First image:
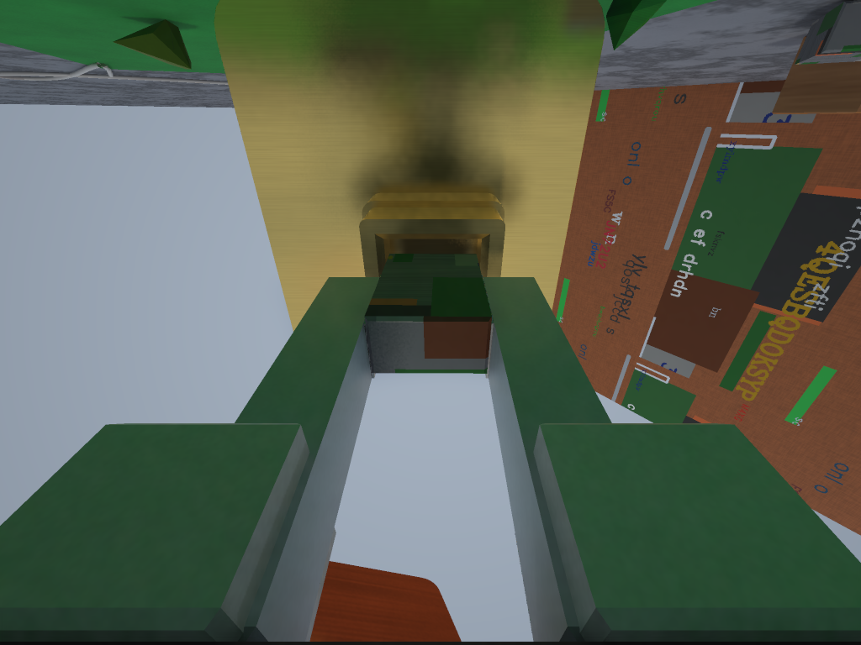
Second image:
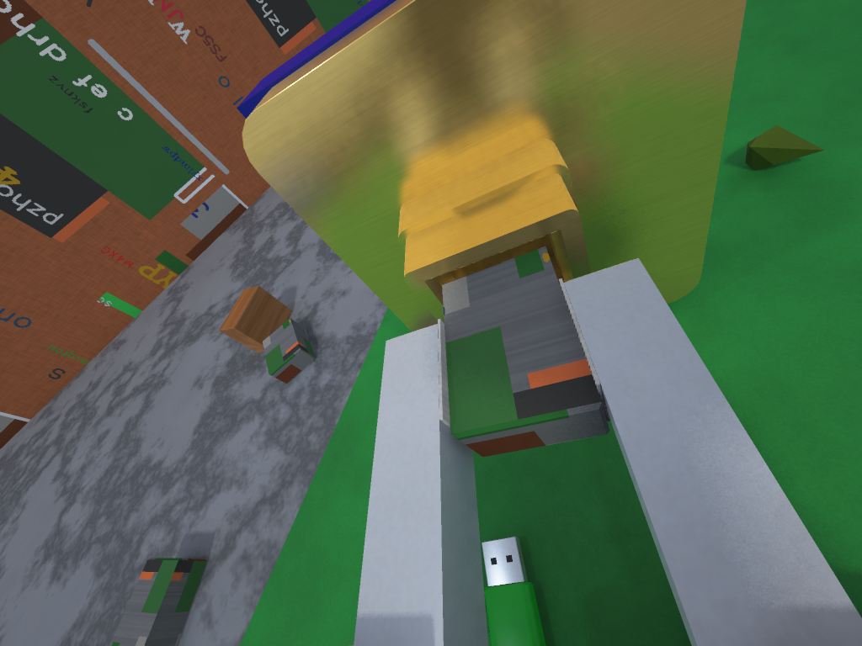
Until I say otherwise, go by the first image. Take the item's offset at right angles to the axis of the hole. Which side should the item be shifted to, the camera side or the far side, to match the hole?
The camera side, 2 mm.
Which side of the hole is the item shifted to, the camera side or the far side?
The far side, 2 mm.
